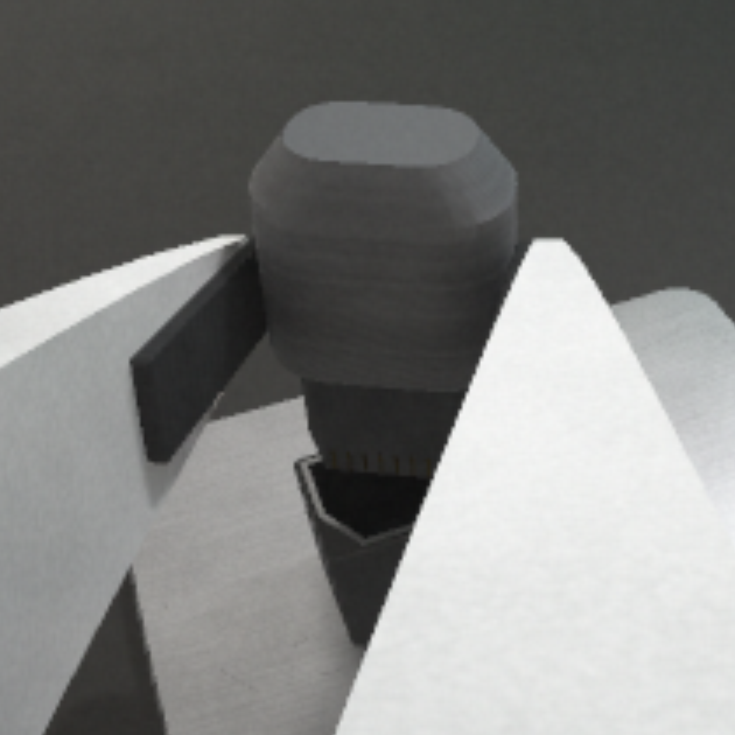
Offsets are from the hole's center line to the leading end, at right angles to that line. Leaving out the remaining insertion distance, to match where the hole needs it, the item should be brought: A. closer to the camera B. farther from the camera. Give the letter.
A
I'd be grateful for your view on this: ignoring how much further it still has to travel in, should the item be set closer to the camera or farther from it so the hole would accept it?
closer
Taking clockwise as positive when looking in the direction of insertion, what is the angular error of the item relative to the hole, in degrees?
26°
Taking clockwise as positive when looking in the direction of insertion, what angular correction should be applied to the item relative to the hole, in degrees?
-26°
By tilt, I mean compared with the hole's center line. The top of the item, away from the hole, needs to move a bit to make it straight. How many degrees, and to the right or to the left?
4° to the left
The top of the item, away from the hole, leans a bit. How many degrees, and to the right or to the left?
4° to the right
